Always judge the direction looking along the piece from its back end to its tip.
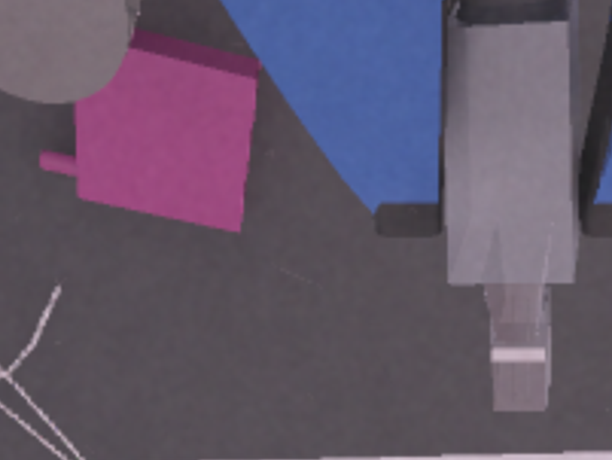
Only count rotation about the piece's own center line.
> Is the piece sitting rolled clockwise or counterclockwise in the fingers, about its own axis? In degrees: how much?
10° clockwise
